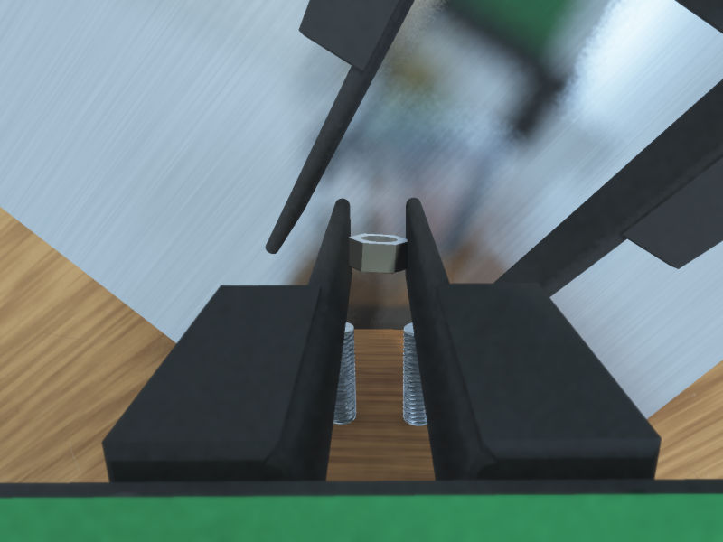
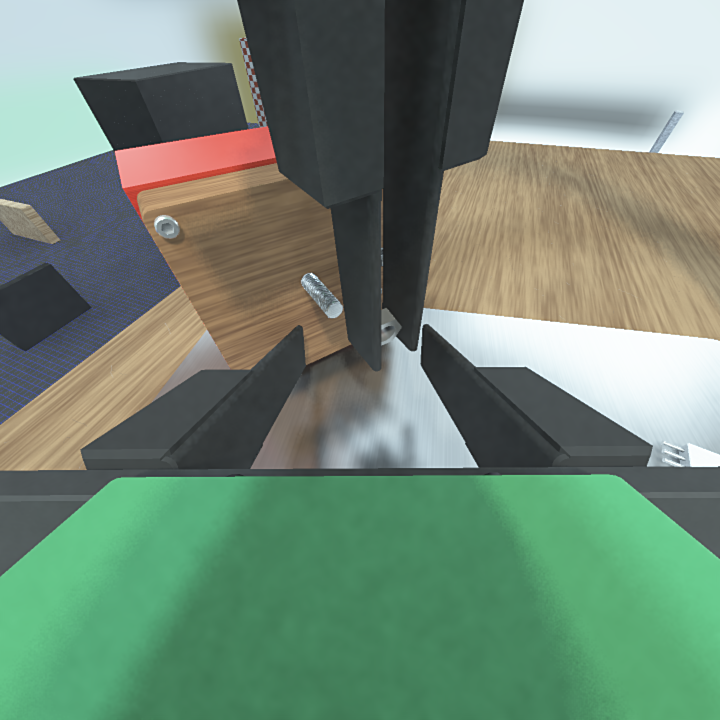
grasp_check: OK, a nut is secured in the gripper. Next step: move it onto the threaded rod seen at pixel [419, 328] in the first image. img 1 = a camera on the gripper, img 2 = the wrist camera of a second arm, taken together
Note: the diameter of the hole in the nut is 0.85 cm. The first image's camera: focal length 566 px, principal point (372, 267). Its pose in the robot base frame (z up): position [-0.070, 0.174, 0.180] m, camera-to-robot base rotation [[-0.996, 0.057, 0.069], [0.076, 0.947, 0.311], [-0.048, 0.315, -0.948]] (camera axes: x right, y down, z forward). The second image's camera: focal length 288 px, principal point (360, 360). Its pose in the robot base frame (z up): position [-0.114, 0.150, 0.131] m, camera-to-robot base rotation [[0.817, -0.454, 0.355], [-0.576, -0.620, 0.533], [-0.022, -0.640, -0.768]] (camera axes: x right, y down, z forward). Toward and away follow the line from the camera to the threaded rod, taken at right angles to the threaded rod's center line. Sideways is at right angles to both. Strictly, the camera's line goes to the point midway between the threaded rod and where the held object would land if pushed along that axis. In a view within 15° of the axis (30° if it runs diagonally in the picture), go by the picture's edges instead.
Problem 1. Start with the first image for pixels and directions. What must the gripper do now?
Tilt the nut's rear end 4° to the left and 6° nearer to the camera, pivoting on its leading end. Shift the nut 10.1 mm to the right and 1.1 mm further from the camera. Then guide it straight on.
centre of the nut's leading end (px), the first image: (377, 267)
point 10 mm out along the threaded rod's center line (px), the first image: (419, 290)
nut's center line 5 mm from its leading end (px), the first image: (378, 246)
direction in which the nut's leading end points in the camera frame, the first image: [-0.06, 0.97, 0.22]
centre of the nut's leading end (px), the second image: (376, 322)
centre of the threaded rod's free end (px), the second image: (335, 310)
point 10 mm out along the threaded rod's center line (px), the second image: (346, 324)
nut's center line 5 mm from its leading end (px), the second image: (383, 330)
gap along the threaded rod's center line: 16.2 mm
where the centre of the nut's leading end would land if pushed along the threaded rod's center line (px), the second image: (355, 300)
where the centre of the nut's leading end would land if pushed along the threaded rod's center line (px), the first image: (378, 329)
